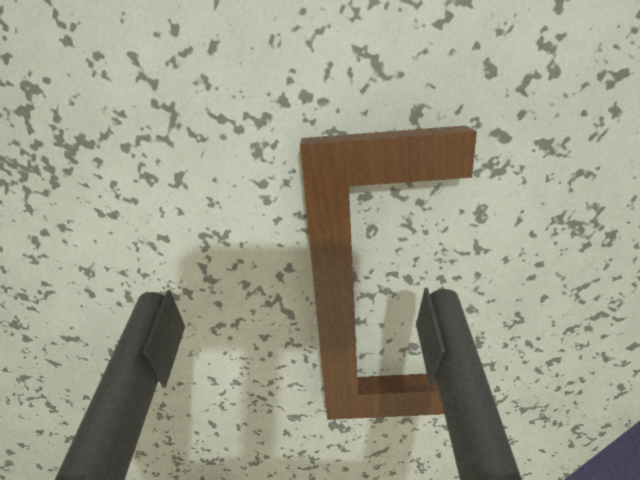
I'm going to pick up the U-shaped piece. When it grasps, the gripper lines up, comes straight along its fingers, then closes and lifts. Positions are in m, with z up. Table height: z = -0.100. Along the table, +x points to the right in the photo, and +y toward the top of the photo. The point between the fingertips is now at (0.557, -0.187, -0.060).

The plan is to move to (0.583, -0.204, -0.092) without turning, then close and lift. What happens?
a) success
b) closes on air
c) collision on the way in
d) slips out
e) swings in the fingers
a

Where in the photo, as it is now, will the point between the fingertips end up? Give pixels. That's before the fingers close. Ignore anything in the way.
(362, 296)

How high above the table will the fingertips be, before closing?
0.008 m

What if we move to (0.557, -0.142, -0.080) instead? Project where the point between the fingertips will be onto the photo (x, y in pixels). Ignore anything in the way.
(298, 169)
